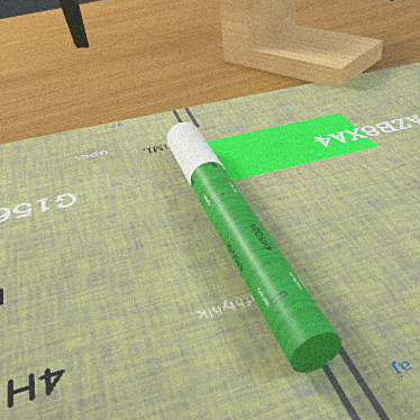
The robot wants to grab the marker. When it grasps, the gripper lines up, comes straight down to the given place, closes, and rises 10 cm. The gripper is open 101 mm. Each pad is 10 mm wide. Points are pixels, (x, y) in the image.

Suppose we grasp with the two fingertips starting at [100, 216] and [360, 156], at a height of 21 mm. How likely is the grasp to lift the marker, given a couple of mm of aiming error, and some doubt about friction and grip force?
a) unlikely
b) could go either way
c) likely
a
